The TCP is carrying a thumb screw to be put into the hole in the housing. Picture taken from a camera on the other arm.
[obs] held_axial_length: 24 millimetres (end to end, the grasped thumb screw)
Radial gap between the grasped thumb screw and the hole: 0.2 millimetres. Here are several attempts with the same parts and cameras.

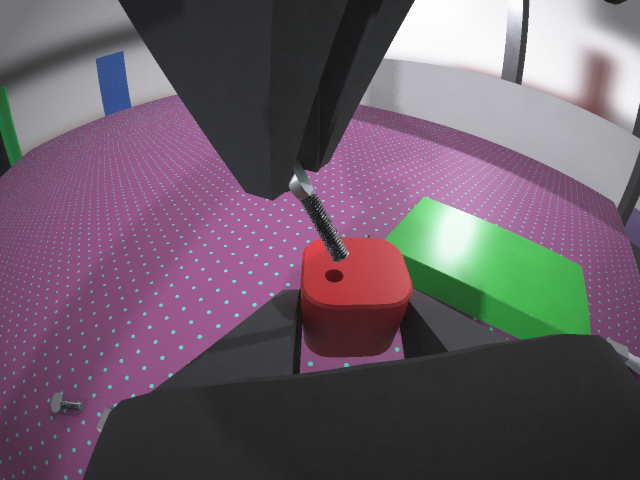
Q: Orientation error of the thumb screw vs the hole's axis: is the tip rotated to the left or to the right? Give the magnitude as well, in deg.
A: Right, 31°
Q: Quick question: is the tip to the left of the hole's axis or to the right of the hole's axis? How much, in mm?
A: Right, 1 mm
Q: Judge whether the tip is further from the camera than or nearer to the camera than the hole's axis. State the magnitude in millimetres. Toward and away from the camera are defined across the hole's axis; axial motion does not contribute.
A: Nearer, 1 mm
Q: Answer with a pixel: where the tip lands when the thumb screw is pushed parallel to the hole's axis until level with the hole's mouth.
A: (339, 278)

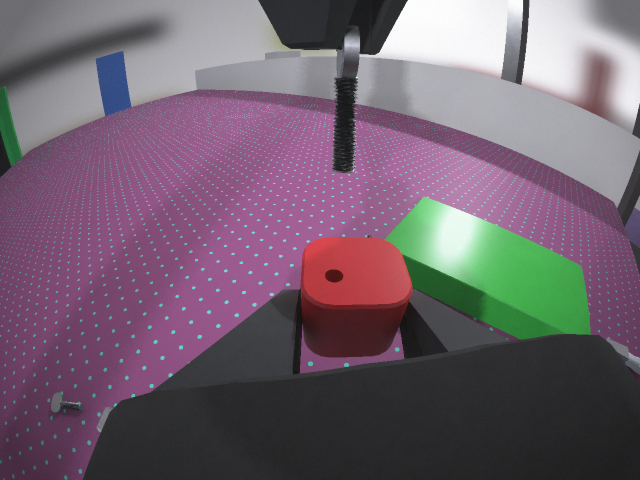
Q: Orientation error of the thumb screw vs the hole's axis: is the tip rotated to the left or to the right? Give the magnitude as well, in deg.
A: Right, 1°
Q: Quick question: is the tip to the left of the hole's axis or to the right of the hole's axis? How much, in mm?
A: 0 mm
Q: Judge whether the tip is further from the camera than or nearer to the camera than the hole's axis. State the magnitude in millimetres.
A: Nearer, 3 mm
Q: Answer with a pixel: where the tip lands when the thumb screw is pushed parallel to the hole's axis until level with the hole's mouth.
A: (335, 285)

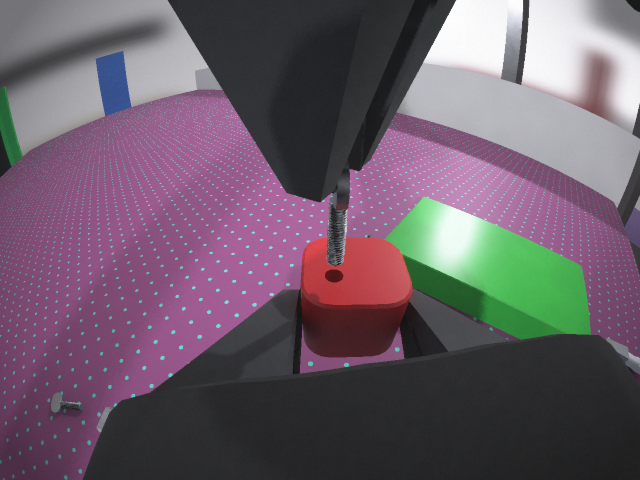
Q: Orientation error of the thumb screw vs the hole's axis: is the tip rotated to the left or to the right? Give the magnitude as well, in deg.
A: 0°
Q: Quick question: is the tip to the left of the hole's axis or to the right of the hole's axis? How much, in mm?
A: 0 mm
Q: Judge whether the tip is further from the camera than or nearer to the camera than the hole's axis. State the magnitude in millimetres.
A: 0 mm
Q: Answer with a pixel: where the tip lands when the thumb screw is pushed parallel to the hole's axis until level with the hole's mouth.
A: (334, 275)

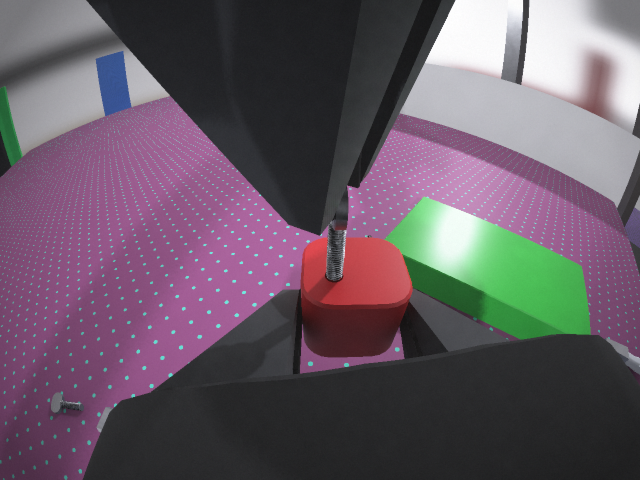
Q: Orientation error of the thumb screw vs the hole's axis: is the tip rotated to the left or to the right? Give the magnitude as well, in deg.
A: 0°
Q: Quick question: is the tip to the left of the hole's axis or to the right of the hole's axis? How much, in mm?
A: 0 mm
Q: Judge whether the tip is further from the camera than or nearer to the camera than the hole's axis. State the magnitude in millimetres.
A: 0 mm
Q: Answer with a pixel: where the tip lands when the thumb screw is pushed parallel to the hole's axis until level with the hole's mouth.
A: (334, 275)

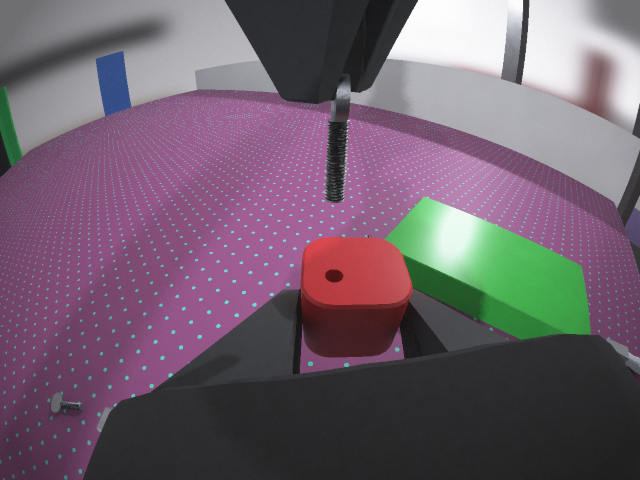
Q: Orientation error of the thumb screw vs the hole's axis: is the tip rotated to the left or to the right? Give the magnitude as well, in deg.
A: 0°
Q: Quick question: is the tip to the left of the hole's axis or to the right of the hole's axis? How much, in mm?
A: Left, 1 mm
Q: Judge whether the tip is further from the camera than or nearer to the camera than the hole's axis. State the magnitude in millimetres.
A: Further, 1 mm
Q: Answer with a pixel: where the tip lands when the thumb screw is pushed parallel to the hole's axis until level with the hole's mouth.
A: (330, 272)

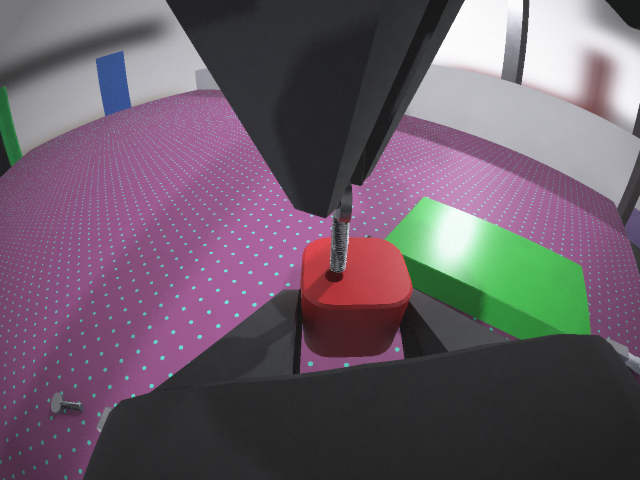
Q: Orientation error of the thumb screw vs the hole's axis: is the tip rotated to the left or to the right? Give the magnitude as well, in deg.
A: 0°
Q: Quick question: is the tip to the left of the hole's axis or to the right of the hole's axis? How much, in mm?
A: Right, 1 mm
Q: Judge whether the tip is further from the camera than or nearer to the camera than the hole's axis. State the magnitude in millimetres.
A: Further, 3 mm
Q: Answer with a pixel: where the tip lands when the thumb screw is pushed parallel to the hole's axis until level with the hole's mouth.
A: (337, 268)
